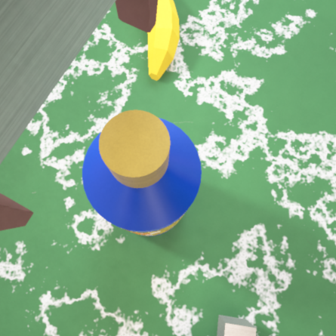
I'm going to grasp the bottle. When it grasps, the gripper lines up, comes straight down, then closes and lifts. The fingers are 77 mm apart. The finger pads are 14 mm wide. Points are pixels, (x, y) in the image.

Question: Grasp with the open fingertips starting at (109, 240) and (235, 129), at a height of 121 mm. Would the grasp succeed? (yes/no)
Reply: no
